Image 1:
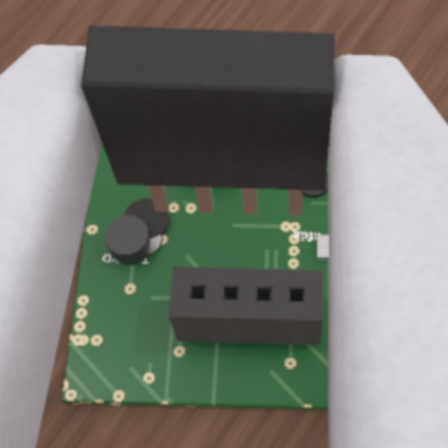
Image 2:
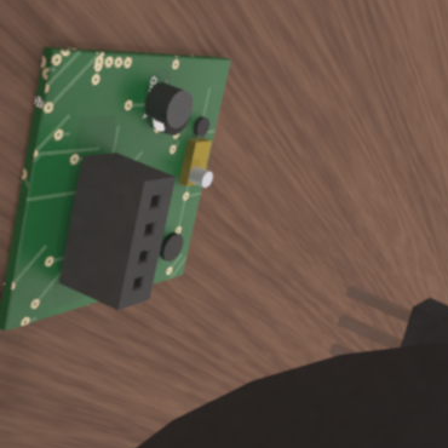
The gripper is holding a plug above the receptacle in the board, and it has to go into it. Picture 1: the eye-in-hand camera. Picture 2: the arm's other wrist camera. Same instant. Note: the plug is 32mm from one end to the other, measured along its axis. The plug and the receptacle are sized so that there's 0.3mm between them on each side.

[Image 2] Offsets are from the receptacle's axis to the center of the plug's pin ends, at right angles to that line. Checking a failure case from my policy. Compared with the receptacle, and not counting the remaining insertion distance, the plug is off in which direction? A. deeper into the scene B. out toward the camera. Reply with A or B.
B
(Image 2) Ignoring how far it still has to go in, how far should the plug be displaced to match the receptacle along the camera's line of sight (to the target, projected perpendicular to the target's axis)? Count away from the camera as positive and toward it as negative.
+3.4 mm
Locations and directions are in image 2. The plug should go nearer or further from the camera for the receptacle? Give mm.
Further, 3.4 mm.
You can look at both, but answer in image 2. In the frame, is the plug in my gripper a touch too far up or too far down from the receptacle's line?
down
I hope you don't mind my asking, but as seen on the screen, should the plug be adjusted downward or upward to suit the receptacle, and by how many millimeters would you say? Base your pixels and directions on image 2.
Upward, 1.2 mm
